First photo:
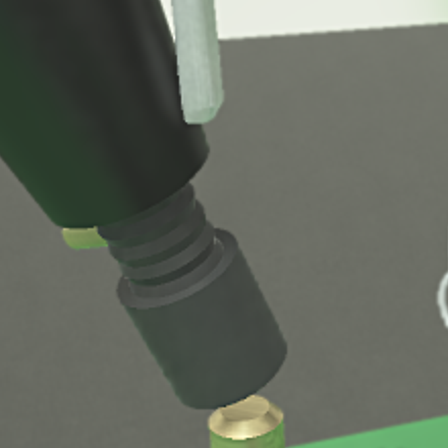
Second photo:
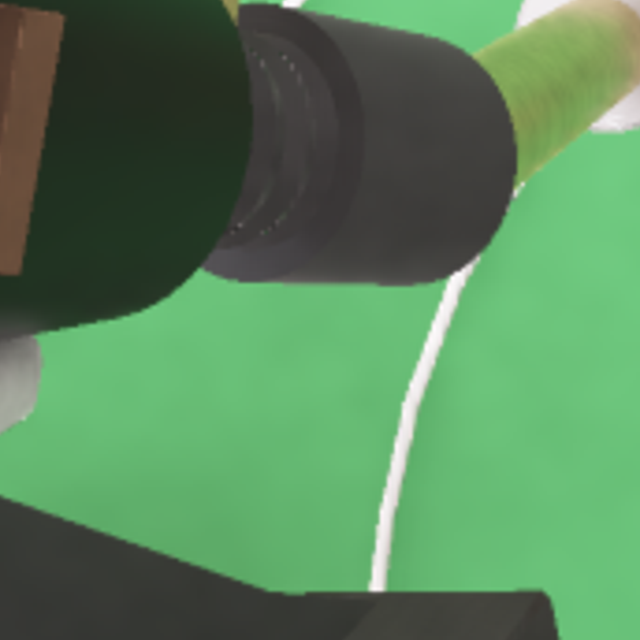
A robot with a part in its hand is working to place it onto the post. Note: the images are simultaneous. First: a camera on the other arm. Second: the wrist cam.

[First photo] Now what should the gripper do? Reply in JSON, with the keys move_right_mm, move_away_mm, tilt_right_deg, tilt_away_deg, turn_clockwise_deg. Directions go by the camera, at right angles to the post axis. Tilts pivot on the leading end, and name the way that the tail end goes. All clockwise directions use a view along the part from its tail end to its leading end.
{"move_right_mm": 1.3, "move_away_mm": -1.3, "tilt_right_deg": 18, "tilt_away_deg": 8, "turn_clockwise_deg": 0}
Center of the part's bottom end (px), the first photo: [231, 367]
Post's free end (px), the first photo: [244, 407]
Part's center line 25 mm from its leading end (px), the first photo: [154, 225]
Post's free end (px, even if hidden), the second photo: [425, 165]
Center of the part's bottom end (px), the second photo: [408, 158]
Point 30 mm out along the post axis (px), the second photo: [269, 272]
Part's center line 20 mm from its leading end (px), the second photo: [231, 138]
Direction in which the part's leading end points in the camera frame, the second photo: [0.63, 0.18, 0.75]
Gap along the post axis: 6 mm
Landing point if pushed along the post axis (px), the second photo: [433, 141]
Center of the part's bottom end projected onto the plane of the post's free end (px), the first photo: [235, 404]
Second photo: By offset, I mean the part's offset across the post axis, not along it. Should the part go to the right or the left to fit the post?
It should go to the left.
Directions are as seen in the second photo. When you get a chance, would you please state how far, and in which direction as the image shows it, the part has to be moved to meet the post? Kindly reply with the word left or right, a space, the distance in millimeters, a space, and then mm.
left 1 mm
